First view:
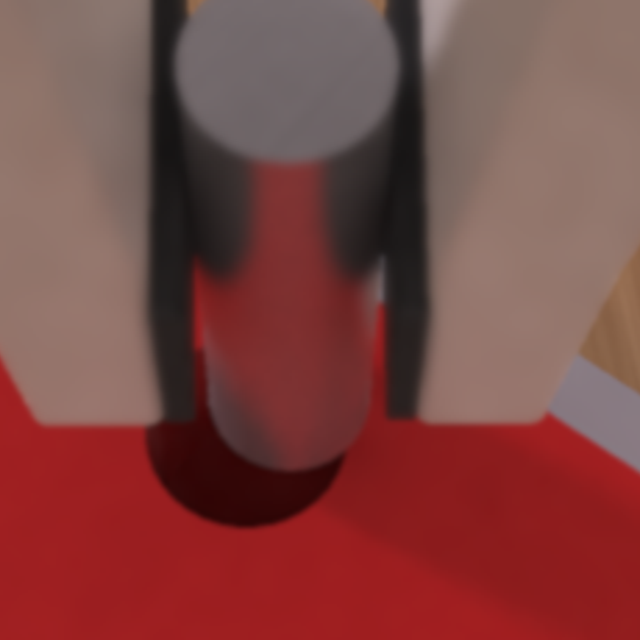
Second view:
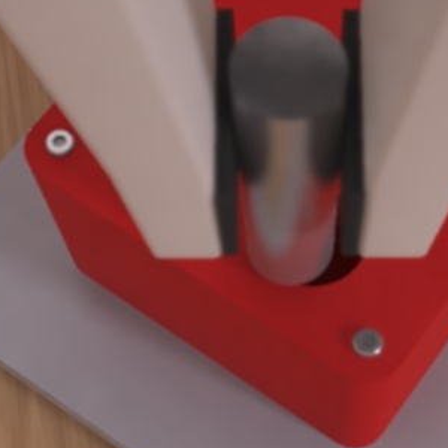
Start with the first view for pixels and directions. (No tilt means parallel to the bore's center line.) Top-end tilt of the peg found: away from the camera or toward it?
The top end is tilted 2.1° away from the camera.
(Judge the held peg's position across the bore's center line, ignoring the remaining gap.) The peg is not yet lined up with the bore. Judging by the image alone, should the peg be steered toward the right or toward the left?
Toward the left
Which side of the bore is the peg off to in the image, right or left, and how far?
Right, 3.4 mm
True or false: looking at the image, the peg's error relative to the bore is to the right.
True
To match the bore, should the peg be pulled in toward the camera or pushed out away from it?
Pulled in
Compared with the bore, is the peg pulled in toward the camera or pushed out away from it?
Pushed out
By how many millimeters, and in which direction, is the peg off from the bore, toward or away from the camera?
2.1 mm away from the camera
